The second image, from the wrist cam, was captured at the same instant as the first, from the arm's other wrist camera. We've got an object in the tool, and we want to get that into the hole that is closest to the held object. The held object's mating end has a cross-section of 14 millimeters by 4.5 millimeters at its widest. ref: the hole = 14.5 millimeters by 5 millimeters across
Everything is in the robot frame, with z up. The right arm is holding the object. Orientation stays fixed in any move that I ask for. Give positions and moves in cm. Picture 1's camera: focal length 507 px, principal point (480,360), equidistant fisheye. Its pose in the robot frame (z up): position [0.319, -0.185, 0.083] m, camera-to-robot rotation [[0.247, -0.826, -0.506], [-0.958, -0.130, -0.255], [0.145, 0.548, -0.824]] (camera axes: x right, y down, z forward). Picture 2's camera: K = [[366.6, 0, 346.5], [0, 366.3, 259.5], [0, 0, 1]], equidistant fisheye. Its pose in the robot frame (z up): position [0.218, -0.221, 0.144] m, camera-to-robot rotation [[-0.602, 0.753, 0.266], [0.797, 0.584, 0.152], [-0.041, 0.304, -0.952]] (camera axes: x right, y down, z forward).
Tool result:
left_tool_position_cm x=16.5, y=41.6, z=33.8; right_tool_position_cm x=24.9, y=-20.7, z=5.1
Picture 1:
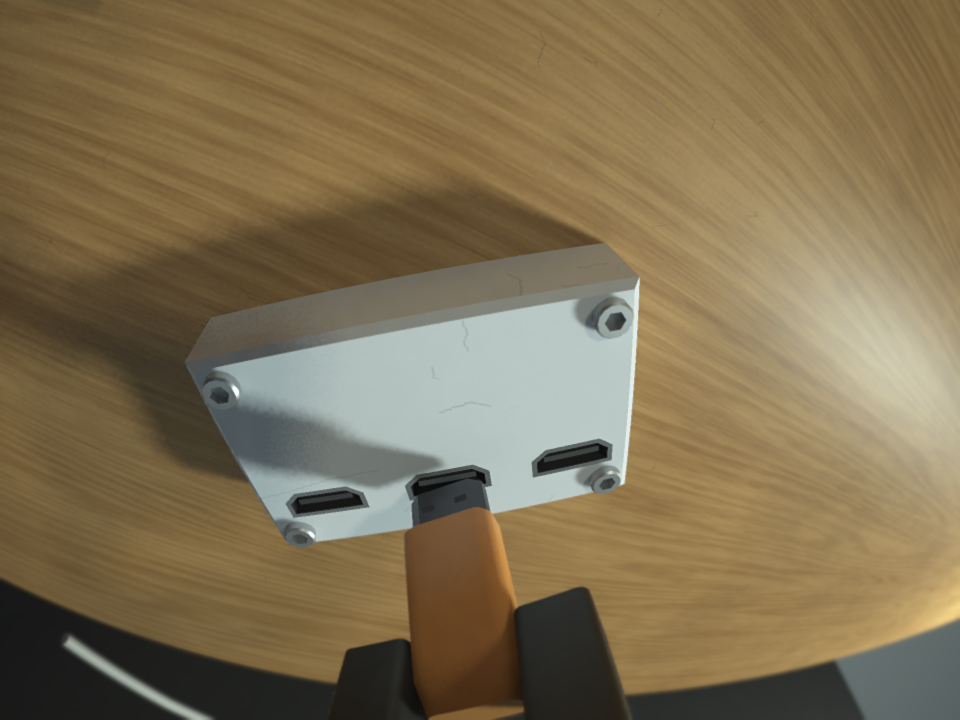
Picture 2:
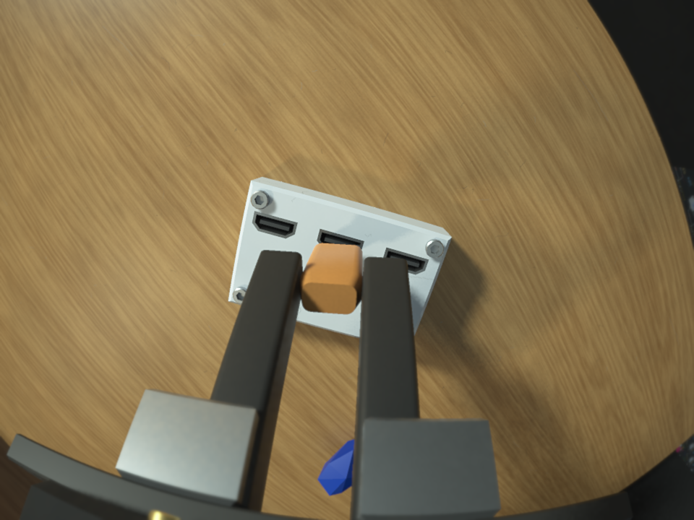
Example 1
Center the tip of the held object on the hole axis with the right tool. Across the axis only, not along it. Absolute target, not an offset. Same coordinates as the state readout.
x=24.8, y=-20.8, z=5.1
